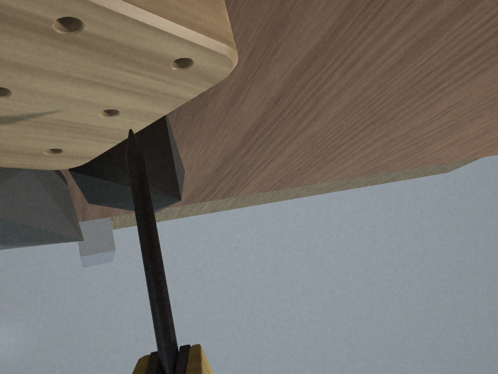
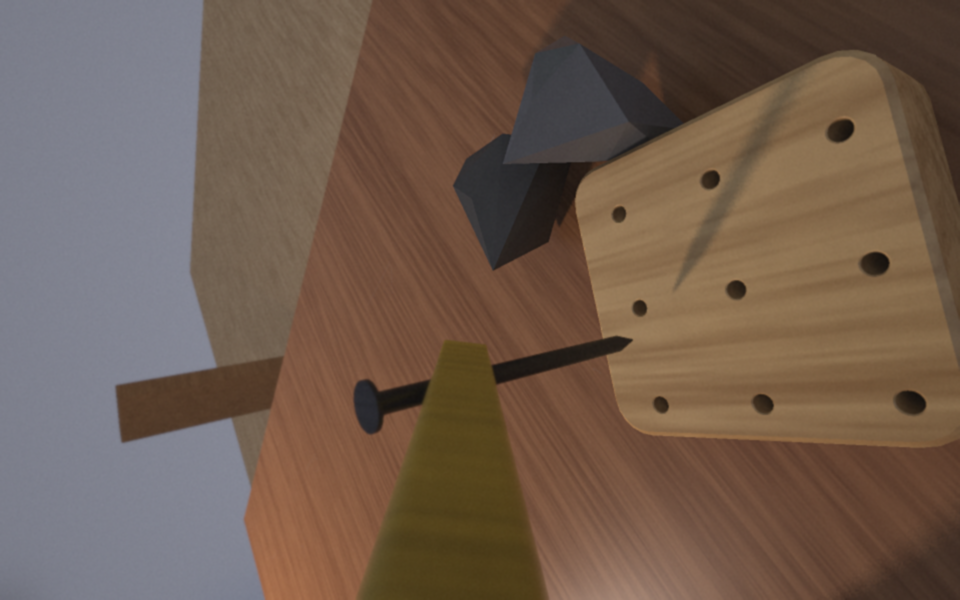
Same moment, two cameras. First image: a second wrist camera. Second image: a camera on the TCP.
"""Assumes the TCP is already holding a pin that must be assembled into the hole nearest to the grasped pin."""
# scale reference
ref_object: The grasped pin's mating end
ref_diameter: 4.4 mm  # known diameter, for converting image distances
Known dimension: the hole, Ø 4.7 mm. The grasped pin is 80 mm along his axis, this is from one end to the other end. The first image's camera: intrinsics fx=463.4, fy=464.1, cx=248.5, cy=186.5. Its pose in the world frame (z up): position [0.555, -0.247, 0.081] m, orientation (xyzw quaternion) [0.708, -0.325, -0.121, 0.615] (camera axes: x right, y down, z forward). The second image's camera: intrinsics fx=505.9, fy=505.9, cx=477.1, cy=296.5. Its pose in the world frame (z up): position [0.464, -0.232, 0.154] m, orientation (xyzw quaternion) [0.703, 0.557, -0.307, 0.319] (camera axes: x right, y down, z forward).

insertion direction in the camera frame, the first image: [-0.23, -0.95, 0.21]
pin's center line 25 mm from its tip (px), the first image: (147, 229)
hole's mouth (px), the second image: (639, 307)
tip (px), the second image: (632, 340)
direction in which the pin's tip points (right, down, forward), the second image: [0.78, -0.10, 0.62]
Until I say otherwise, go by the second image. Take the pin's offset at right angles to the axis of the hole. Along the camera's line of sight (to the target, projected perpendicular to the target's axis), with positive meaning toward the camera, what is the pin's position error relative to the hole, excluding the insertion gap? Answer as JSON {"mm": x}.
{"mm": 1}
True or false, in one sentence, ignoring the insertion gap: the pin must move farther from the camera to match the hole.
True, it must move farther from the camera.
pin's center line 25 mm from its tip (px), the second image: (571, 355)
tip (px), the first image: (130, 129)
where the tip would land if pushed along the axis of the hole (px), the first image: (124, 99)
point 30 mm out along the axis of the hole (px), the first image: (129, 226)
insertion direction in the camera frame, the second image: [0.79, -0.11, 0.61]
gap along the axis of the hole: 8 mm
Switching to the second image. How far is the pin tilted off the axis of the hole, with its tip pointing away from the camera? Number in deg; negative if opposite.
1
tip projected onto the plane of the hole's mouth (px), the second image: (648, 335)
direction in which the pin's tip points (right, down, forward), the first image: [-0.21, -0.95, 0.22]
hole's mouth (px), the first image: (109, 113)
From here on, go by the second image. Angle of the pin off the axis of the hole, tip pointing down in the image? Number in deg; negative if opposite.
0
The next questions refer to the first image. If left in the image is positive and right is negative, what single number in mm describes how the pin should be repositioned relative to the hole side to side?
+4 mm
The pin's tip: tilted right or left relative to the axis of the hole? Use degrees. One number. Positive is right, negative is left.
1
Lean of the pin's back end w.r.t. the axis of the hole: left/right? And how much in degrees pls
1 deg left
